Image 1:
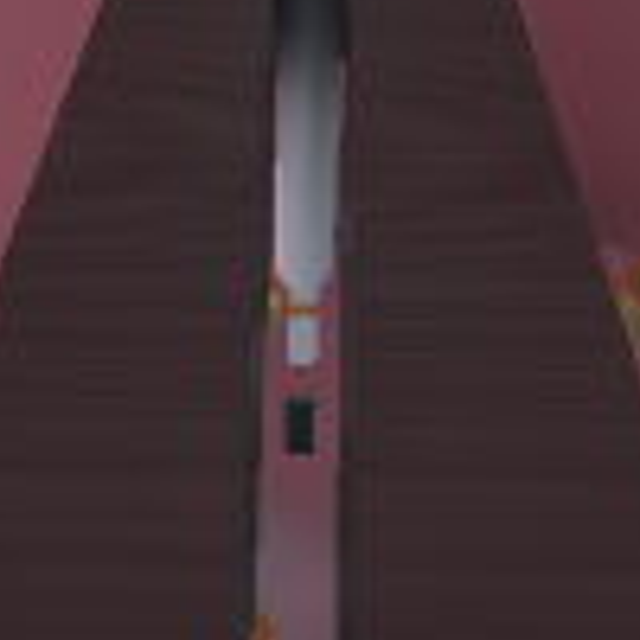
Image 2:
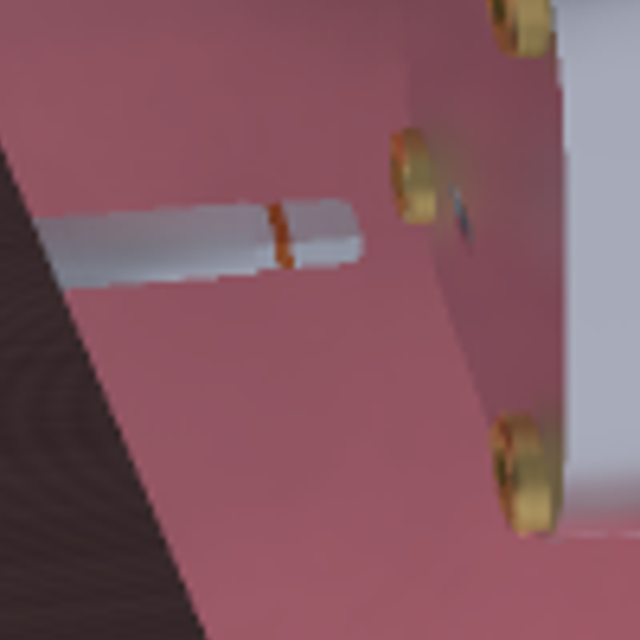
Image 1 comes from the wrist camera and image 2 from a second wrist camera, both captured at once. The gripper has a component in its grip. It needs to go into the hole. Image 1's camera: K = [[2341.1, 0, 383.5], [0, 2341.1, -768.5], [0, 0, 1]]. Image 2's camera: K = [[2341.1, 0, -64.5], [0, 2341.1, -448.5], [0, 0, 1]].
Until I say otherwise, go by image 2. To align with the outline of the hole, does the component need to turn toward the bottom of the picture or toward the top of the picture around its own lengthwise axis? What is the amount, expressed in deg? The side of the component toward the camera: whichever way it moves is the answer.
Unclear from this view: probably between 20° up and 8° down. A closer look or another angle would help.
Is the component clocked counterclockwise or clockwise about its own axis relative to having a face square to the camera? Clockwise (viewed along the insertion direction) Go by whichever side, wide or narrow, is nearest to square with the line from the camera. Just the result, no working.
clockwise
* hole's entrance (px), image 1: [299, 422]
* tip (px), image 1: [302, 344]
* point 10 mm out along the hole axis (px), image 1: [303, 290]
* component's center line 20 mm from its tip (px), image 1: [309, 67]
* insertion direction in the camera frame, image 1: [-0.03, 0.95, 0.31]
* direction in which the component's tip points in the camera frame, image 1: [-0.03, 0.95, 0.31]
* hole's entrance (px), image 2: [461, 221]
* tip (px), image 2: [356, 229]
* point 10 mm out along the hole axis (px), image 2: [285, 235]
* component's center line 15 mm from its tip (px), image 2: [92, 250]
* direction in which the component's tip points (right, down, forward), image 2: [1.00, -0.08, -0.01]
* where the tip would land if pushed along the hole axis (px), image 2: [461, 221]
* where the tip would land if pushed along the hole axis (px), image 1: [300, 422]
